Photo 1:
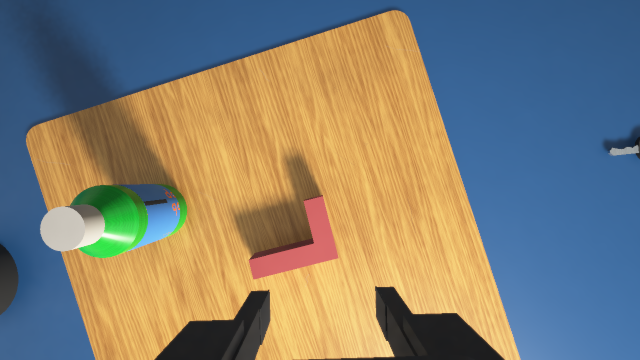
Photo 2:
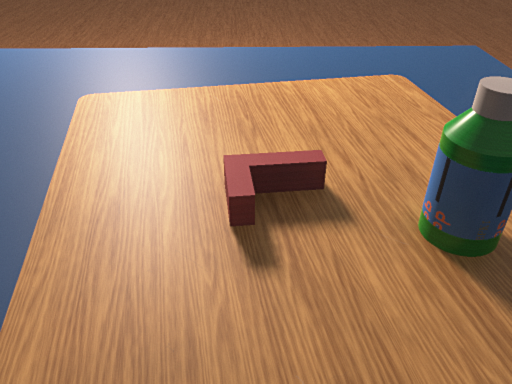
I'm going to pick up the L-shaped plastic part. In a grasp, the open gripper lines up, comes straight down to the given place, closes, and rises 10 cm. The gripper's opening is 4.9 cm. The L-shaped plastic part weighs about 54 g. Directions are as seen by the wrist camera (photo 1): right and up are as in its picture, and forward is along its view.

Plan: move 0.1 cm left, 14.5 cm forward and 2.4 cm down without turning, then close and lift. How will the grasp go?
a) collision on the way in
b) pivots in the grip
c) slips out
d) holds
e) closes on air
a

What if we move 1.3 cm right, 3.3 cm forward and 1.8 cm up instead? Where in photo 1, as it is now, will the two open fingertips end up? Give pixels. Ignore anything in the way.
(303, 249) and (387, 247)

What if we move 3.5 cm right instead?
(345, 304) and (450, 301)

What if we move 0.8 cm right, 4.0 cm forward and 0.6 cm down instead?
(294, 285) and (375, 283)
